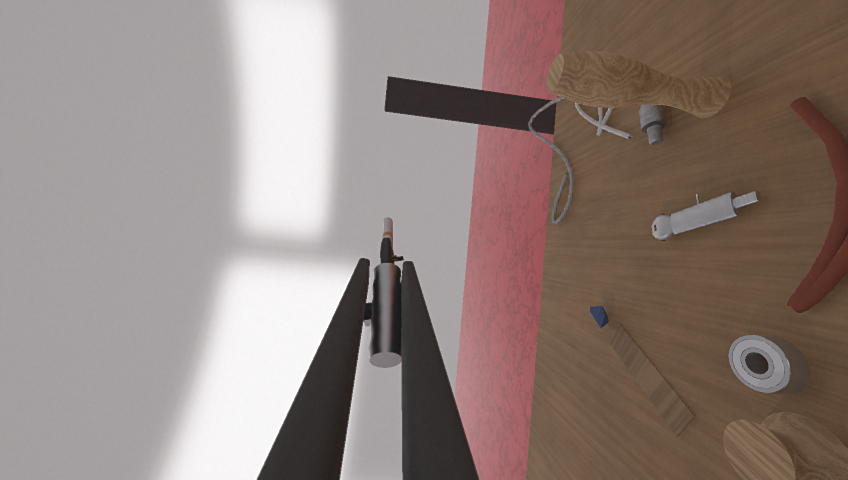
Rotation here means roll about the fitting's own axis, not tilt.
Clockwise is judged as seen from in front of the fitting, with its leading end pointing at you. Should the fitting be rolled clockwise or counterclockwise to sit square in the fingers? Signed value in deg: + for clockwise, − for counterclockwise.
-15
